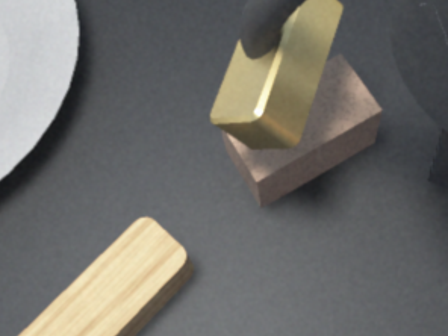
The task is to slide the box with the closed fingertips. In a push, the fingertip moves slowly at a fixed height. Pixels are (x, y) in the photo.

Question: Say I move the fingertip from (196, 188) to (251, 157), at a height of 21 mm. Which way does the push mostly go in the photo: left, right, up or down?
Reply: right

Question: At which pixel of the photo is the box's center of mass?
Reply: (300, 131)

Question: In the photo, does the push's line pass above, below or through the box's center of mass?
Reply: Through it

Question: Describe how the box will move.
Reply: It slides along with almost no turn.
